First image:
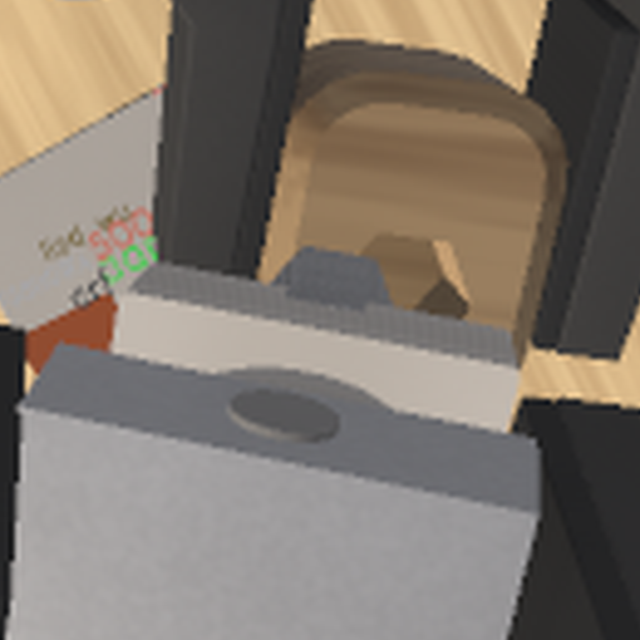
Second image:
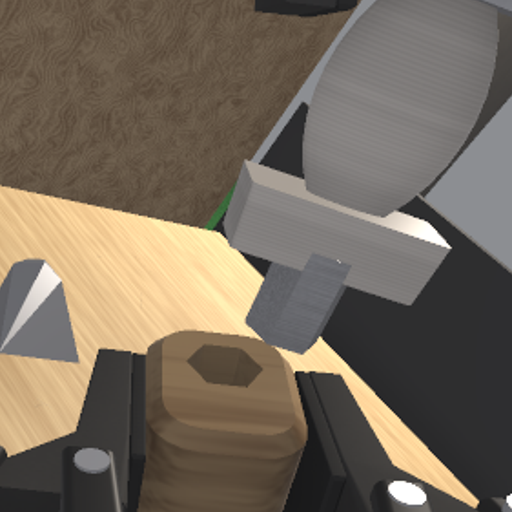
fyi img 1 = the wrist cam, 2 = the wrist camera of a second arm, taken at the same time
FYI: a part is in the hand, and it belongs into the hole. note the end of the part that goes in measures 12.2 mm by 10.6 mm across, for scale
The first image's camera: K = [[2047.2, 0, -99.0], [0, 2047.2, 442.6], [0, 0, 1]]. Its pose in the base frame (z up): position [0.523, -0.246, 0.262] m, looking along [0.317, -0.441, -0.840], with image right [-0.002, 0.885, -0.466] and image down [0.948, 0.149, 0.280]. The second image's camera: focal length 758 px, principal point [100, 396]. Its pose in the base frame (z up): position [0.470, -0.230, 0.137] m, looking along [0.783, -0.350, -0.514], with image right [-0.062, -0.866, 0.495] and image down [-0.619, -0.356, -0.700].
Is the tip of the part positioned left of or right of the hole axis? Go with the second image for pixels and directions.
Right
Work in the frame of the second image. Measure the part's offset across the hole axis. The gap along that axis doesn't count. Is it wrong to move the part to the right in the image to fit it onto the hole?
Yes
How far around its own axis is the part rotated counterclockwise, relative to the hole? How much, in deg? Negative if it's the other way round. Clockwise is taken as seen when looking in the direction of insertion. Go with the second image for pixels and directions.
0.0
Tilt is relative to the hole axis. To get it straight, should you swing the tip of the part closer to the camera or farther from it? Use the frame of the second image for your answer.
farther
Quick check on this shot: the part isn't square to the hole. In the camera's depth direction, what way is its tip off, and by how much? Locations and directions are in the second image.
Toward the camera, 7.4°
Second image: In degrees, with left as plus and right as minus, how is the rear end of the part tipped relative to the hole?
-10.6°
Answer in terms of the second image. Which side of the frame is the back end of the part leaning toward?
Right
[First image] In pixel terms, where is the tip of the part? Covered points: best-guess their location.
[328, 309]
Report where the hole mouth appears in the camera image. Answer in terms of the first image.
[400, 298]
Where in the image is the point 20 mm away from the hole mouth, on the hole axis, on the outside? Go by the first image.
[445, 361]
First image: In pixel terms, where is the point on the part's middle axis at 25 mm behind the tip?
[299, 409]
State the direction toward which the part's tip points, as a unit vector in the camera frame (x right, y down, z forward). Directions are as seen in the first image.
[0.27, -0.36, 0.89]
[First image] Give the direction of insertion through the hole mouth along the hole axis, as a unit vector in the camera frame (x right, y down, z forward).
[0.06, -0.32, 0.95]
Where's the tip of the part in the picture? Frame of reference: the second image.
[279, 333]
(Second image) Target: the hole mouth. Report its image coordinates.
[224, 364]
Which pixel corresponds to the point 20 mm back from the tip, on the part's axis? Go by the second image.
[339, 216]
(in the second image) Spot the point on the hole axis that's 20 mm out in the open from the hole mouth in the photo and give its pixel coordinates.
[250, 253]
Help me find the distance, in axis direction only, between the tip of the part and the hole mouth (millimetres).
6.9 mm
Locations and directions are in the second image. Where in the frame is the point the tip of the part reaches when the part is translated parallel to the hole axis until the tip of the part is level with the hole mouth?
[269, 369]
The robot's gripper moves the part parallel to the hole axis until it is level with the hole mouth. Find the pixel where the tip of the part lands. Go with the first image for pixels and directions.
[317, 289]
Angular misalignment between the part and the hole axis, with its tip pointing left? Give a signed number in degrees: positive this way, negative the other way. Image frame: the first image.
-12.6
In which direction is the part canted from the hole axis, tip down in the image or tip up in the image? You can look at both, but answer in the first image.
Up
